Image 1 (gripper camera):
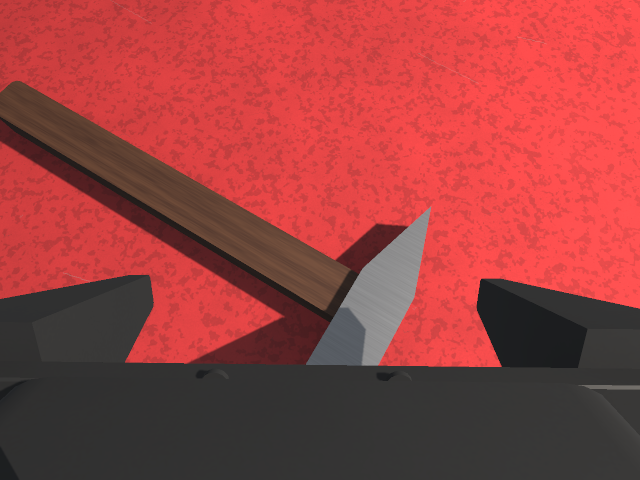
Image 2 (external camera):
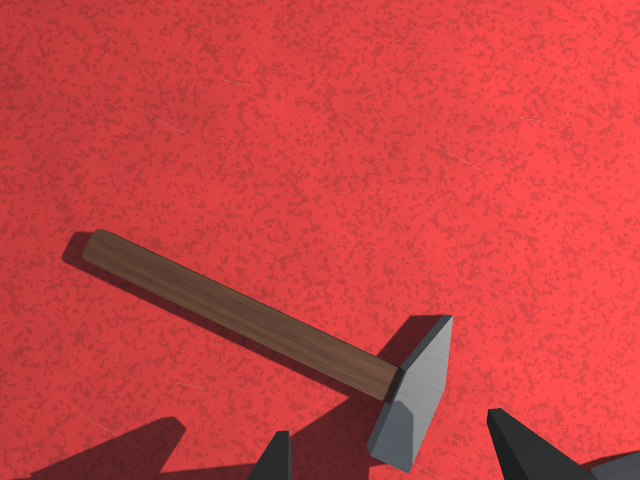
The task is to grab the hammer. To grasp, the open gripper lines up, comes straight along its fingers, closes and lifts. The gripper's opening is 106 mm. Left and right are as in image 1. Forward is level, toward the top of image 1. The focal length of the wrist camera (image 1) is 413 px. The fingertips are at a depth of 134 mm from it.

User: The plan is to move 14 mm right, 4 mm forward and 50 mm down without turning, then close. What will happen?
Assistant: It swings in the fingers, since they grip too far from its center of mass.

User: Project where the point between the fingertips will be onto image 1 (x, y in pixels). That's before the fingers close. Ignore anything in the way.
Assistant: [348, 310]

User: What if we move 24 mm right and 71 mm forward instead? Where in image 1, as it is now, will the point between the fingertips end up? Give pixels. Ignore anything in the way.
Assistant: [377, 111]
